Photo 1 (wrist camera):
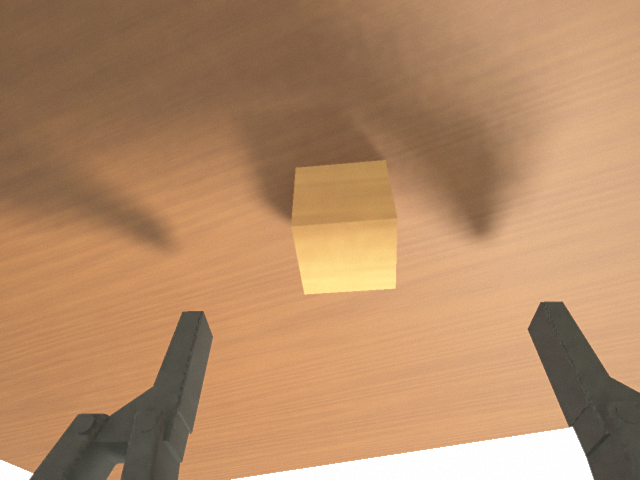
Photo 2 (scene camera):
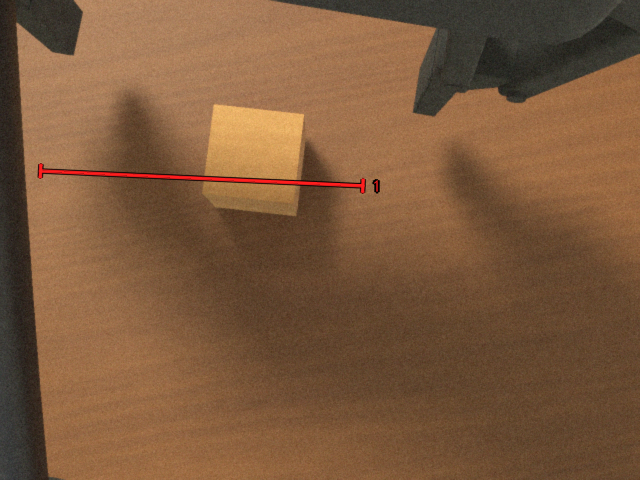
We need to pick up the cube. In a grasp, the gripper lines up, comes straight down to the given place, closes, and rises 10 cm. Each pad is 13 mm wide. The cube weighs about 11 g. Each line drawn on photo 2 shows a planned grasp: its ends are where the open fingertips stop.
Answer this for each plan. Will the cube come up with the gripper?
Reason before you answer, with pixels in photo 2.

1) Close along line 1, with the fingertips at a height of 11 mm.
Open fingertips: [40, 171] and [362, 185]
Way in: clear.
The fingers overlap it by 15 mm from their tips.
Width at the pads: 25 mm
Once gripped, the pads press on it head-on.
Weight: about 11 g
Center of mass: [257, 163], 5 mm horizontally from the middle of where it's gripped
The pads can hold that.
Answer: Yes.
